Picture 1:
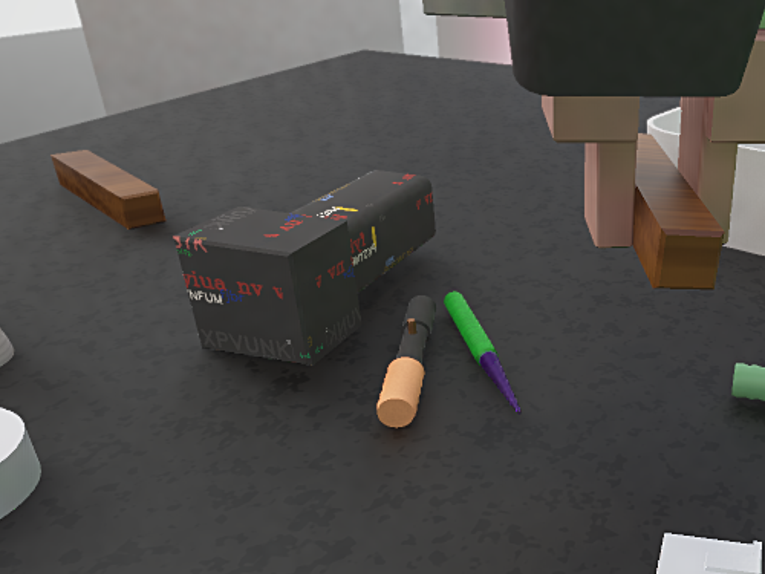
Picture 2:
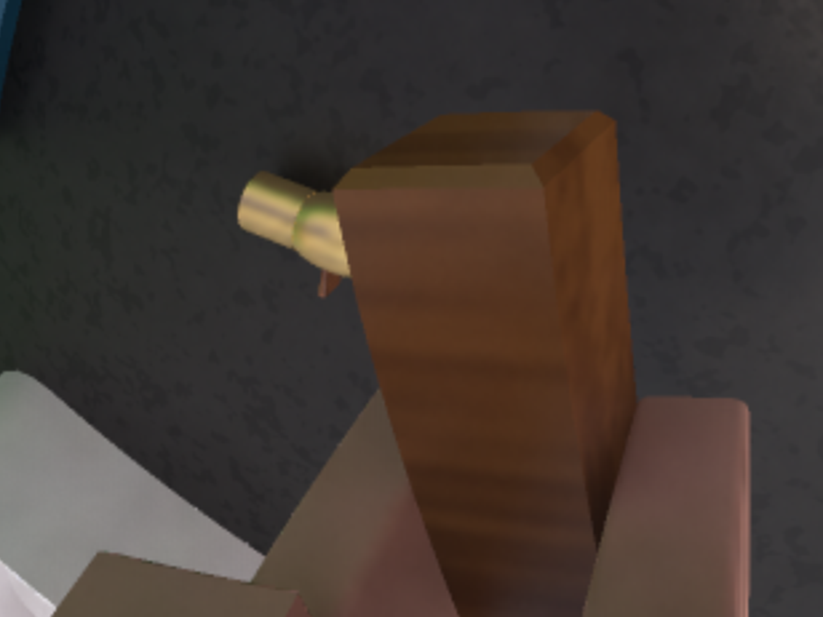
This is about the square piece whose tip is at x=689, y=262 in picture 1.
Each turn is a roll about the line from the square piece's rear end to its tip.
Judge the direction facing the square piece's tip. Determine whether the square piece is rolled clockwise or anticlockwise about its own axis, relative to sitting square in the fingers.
clockwise
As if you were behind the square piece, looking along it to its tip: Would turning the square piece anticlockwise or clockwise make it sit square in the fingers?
clockwise
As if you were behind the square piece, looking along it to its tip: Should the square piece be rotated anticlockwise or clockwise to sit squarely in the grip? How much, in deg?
clockwise, 4.5°
